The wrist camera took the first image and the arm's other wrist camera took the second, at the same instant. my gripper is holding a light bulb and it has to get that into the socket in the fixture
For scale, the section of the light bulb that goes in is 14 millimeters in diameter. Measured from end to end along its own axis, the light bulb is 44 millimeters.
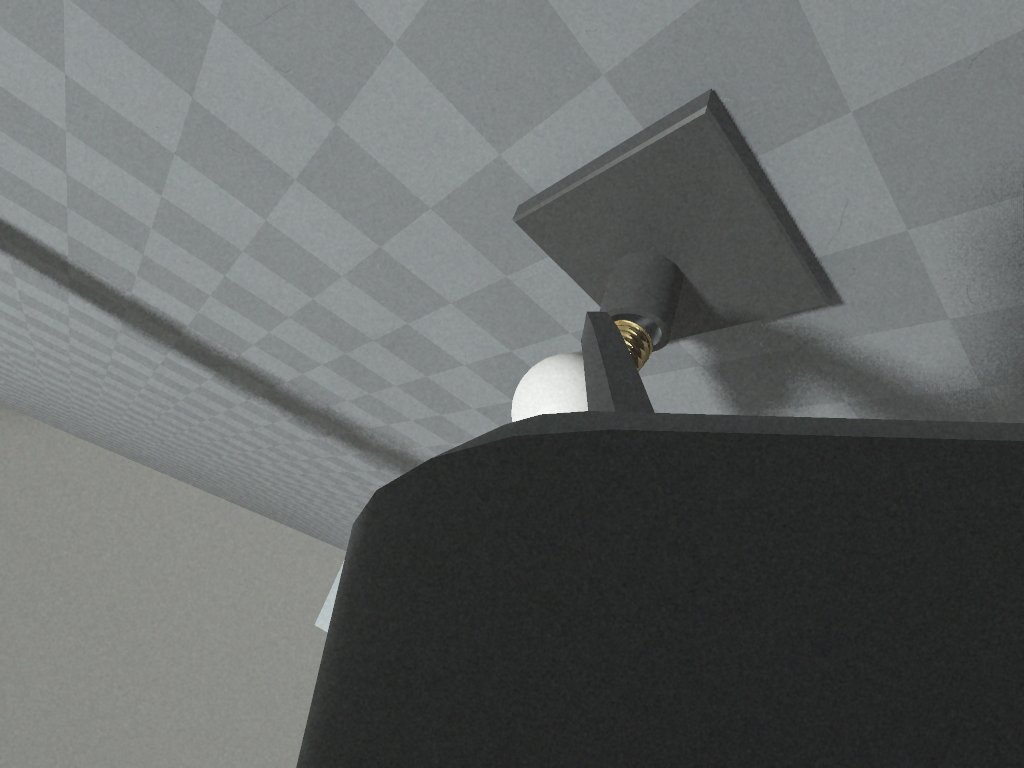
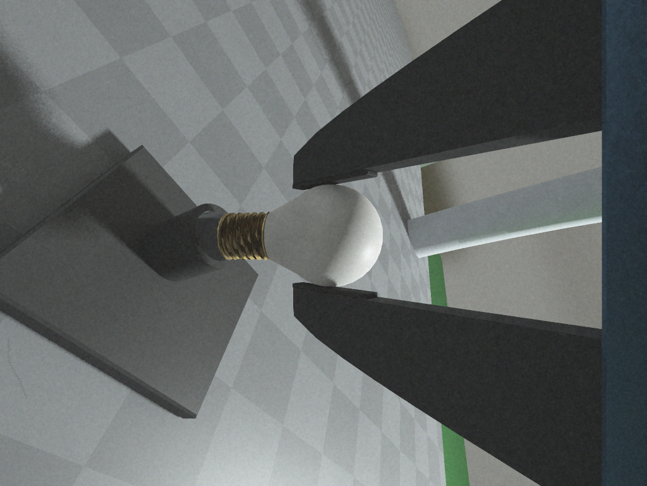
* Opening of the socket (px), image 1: [632, 331]
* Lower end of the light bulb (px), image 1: [629, 340]
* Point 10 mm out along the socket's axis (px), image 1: [624, 361]
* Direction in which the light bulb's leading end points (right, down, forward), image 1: [0.58, -0.59, 0.56]
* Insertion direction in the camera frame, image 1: [0.32, -0.84, 0.44]
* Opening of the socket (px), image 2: [217, 235]
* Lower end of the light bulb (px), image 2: [227, 236]
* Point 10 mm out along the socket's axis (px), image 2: [241, 226]
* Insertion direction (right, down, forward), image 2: [-0.85, 0.25, 0.46]
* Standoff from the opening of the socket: 3.9 mm
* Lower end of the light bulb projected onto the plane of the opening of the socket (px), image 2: [218, 239]
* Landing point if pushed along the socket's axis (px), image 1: [632, 328]
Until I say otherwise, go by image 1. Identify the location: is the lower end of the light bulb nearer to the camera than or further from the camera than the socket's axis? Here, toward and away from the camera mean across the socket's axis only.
Nearer
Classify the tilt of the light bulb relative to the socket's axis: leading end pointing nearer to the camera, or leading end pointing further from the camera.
Further
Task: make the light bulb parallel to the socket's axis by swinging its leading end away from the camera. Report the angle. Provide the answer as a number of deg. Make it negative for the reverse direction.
-15
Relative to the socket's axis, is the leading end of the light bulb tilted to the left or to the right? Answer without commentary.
Right
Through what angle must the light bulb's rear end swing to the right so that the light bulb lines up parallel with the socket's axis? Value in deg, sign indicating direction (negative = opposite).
16
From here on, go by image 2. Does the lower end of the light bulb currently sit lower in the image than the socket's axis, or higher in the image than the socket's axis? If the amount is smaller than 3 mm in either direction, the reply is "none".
none
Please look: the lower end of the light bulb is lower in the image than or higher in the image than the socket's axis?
Lower
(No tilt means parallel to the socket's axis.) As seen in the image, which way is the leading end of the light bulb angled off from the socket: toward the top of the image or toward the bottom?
top
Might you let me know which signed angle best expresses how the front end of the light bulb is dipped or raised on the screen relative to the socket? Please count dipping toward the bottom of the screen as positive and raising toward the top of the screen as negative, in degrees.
-18°
